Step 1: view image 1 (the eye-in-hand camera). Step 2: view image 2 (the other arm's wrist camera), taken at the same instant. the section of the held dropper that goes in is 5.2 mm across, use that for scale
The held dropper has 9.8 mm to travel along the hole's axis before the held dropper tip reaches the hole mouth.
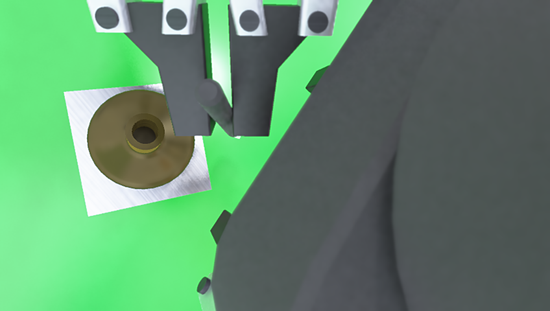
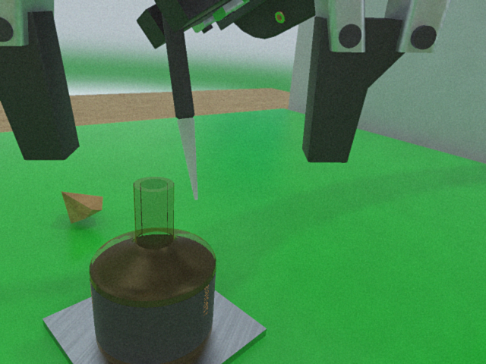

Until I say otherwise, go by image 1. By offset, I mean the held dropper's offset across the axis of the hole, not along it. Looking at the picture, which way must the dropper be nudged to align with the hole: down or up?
Up
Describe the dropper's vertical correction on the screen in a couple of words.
Move it up
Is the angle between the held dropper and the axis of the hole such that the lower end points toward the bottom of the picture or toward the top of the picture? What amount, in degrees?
Down, 1 degree
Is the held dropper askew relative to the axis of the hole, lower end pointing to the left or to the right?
Right
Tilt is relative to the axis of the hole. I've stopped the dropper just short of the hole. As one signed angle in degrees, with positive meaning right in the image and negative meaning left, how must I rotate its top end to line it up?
21°
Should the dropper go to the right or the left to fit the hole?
It should go to the left.
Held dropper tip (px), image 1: (238, 137)
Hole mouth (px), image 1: (145, 131)
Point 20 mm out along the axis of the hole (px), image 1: (146, 125)
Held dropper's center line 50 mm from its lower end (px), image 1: (225, 117)
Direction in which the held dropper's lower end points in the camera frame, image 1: [-0.03, 0.06, 1.00]
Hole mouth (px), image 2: (153, 183)
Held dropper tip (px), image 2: (196, 199)
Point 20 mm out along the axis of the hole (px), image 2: (153, 134)
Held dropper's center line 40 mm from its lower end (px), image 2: (178, 65)
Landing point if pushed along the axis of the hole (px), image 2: (195, 227)
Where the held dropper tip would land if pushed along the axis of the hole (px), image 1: (232, 139)
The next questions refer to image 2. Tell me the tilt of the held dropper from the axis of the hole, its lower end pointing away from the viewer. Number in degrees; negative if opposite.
-19
